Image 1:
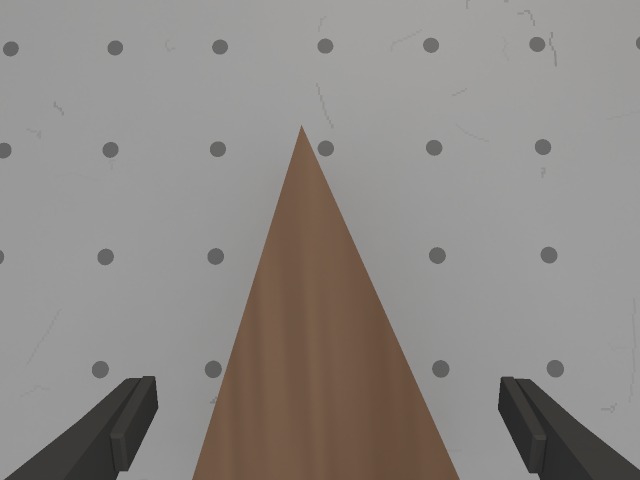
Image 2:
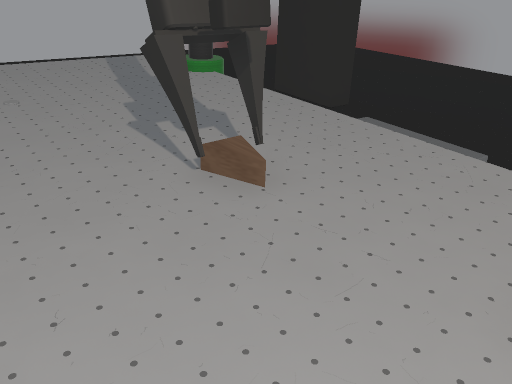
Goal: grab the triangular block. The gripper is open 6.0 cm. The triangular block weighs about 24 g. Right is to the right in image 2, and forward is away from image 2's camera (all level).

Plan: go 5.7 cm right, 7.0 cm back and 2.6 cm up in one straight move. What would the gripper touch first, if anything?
Nothing
